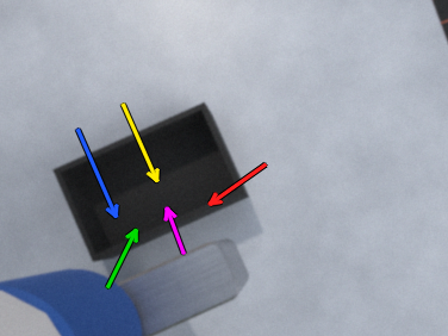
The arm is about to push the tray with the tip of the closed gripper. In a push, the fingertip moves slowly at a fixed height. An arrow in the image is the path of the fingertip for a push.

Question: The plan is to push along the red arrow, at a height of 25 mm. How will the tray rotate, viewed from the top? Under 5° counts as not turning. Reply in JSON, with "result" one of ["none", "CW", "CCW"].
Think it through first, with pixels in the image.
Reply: The push goes from (264, 165) to (210, 203).
In the image, it goes mostly left.
The center of mass is at (157, 184).
The push's line passes below the center of mass.
Pushing left, below the center of mass, turns it clockwise.
Answer: {"result": "CW"}
